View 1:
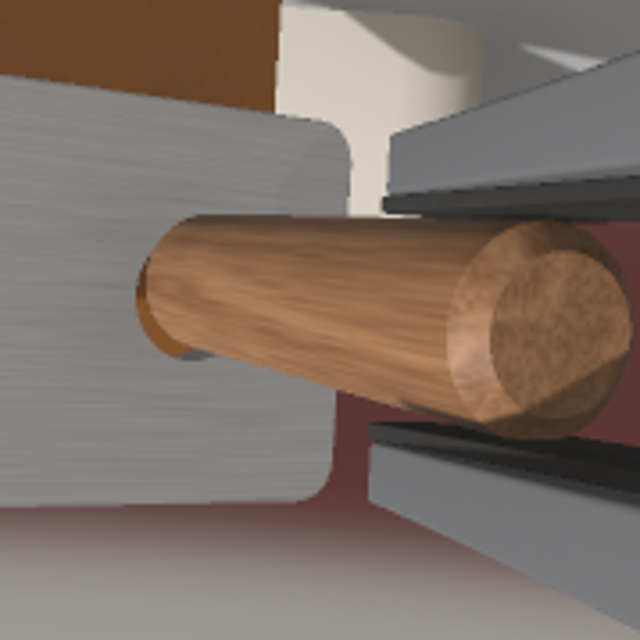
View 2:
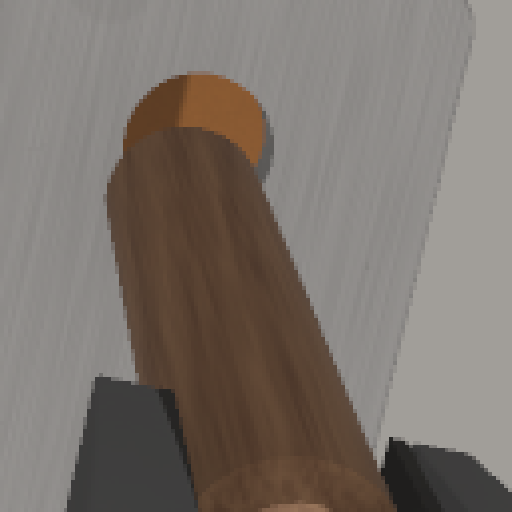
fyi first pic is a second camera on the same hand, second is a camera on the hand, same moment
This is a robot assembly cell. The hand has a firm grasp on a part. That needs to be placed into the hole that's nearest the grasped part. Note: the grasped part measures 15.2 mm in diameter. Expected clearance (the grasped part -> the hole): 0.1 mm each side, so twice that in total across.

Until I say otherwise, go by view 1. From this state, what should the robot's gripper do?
Swing the part's tail end 3° up in the image and 7° away from the camera, pivoting on its tip. Shift the part 1.9 mm down in the image and 3.1 mm away from the camera. Then slide it straight in.

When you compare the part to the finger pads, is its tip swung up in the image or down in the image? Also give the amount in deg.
up, 3°
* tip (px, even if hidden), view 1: (203, 280)
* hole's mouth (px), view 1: (193, 296)
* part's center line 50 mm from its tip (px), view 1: (438, 316)
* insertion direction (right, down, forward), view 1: [-0.46, -0.04, 0.88]
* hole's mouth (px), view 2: (198, 147)
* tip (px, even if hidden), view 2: (181, 191)
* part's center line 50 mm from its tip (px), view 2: (258, 455)
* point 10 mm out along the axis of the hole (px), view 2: (208, 170)
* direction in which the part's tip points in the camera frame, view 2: [0.03, -0.23, 0.97]
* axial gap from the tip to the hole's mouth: 7.9 mm
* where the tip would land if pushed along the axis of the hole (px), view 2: (174, 172)
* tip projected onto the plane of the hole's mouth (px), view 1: (171, 279)

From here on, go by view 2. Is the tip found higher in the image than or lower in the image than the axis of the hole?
lower

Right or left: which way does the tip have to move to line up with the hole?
right

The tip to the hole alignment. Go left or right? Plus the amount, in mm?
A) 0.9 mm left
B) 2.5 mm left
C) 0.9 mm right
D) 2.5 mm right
D
